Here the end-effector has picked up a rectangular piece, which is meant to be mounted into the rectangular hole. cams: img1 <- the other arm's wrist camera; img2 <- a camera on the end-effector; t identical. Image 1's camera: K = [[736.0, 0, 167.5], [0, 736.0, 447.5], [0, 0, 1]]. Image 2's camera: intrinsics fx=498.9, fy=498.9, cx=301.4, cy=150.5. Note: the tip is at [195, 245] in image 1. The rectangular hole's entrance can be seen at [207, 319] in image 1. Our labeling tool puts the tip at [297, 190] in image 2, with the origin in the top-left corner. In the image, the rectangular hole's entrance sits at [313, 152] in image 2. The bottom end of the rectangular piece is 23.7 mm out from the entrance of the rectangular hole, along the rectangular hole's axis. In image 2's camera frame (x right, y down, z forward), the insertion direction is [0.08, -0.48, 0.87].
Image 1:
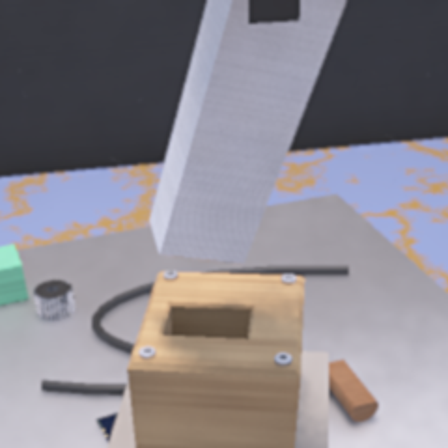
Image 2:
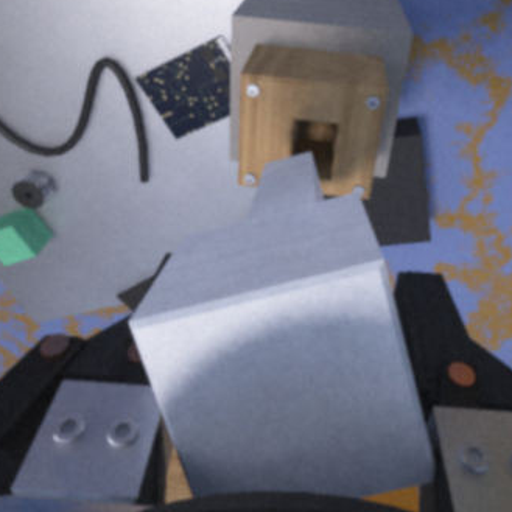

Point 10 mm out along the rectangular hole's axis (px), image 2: [312, 164]
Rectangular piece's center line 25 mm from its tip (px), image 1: [219, 169]
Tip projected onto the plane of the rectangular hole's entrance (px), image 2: [302, 158]
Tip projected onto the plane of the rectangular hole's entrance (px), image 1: [197, 312]
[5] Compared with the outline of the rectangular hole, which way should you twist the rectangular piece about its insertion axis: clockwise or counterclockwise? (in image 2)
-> Twist it clockwise.
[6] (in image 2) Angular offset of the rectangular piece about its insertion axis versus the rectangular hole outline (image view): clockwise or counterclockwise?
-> counterclockwise
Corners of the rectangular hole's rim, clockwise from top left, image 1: [170, 303], [251, 306], [247, 337], [161, 333]
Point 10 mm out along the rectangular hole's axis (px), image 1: [207, 292]
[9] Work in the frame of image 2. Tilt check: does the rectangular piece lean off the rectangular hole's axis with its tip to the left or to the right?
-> Left
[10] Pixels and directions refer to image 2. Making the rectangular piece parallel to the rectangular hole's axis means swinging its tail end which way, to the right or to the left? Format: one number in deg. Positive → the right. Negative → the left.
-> -2
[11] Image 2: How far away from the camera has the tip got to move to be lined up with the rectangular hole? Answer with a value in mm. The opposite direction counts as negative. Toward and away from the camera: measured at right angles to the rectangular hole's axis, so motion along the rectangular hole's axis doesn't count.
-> -4
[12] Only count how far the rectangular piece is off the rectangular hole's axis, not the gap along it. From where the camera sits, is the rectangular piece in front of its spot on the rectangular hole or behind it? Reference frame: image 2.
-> behind
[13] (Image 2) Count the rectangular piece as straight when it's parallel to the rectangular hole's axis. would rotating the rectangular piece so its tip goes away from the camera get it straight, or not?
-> no
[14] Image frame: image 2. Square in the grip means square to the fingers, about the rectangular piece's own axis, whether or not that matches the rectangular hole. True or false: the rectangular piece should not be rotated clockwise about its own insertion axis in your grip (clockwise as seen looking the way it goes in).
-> False
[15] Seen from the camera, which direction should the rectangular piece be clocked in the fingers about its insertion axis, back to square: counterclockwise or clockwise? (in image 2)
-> clockwise
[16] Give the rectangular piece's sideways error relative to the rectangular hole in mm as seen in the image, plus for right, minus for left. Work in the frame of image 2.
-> -4 mm
